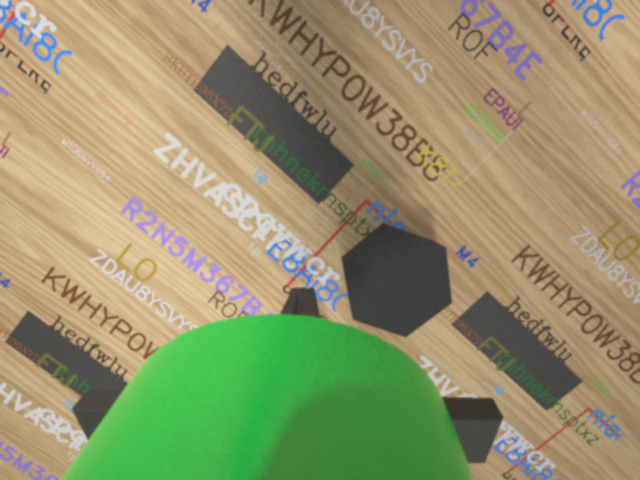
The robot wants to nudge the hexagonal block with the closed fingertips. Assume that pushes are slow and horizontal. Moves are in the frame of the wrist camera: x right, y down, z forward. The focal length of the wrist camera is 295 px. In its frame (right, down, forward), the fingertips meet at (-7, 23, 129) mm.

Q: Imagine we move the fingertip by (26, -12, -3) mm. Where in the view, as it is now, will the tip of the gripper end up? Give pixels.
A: (363, 265)

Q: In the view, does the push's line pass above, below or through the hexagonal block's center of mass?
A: Above it

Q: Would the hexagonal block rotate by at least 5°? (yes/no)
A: yes
